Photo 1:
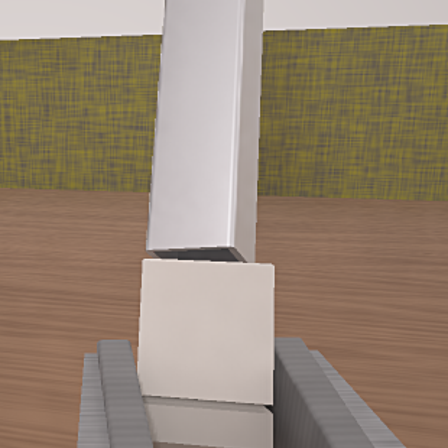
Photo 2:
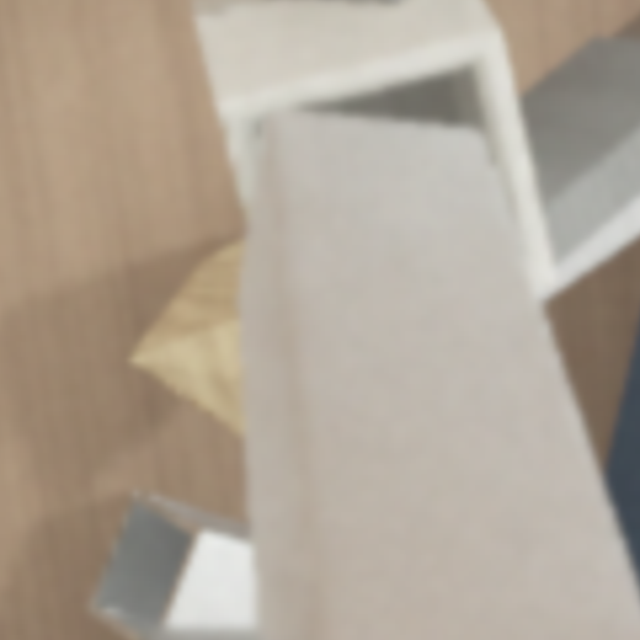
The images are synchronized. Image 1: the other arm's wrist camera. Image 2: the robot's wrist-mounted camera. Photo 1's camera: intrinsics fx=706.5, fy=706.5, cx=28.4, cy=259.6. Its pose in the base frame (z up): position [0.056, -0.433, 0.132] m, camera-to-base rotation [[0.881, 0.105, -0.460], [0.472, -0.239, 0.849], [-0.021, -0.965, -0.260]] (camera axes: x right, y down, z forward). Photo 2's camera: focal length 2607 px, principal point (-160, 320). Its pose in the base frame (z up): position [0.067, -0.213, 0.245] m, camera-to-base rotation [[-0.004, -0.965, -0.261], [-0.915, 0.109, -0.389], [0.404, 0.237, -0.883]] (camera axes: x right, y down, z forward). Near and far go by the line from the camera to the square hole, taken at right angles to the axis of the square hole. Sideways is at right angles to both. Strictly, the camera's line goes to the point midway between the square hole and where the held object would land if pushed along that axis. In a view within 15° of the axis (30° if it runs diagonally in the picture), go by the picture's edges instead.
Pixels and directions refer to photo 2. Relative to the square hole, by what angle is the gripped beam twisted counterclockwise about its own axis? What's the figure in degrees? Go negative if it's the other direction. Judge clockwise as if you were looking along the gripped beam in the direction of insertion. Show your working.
Across its tip, its midline runs from (250, 211) to (469, 234)
Matched to the square hole, that would run from (252, 248) to (468, 197)
So it's rolled about 21° clockwise
Answer: -21
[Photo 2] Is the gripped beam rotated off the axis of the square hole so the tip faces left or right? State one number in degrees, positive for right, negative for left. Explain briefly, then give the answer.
Tip at (359, 223)
50 mm back along its center line: (419, 552)
If it were straight, that would be at (483, 562)
The difference has a component of 56.6 px left
At about 19.84 px/mm, that's 56.6 / 19.84 = 2.9 mm
Its back end leans asin(2.9 / 50) = 3° that way, so its tip points right
Answer: +3
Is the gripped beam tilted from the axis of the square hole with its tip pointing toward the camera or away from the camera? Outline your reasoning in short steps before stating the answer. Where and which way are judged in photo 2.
If it were straight, the gripped beam would be seen about 22° from end-on
It's seen about 20° from end-on
Its back end leans 22 - 20 = 2° toward the camera, so its tip points away from the camera
Answer: away
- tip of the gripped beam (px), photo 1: (200, 261)
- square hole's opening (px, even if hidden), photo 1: (202, 273)
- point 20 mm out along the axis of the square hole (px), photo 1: (206, 160)
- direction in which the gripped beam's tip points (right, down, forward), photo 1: [-0.12, 0.96, -0.27]
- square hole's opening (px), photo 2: (388, 197)
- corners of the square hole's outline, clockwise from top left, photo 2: (253, 125), (475, 66), (521, 269), (304, 324)
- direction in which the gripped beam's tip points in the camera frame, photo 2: [0.12, -0.37, 0.92]
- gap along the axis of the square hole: 2.7 mm
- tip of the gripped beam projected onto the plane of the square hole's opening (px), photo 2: (354, 209)
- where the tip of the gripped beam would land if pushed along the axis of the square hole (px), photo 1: (200, 276)
